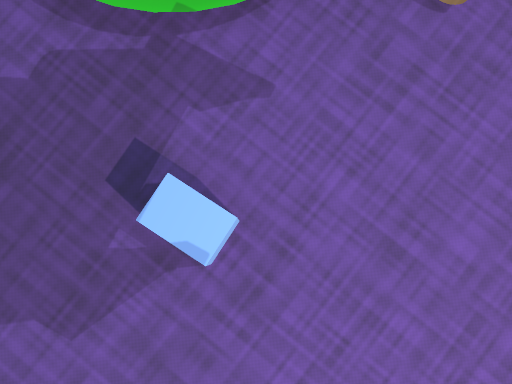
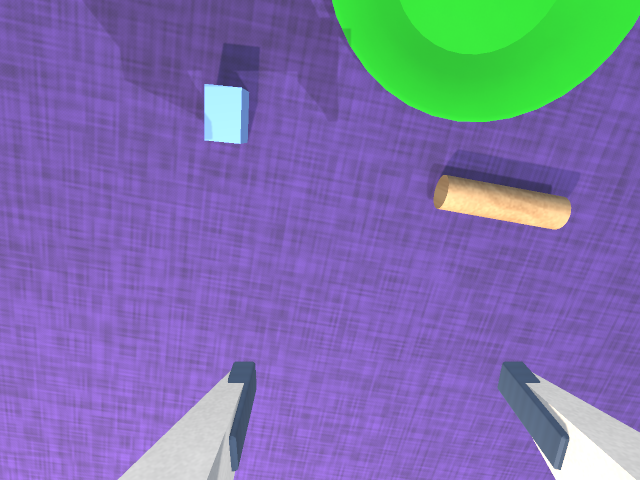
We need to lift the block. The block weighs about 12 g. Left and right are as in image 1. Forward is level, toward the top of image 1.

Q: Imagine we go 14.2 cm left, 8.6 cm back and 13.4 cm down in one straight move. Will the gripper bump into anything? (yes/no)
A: no
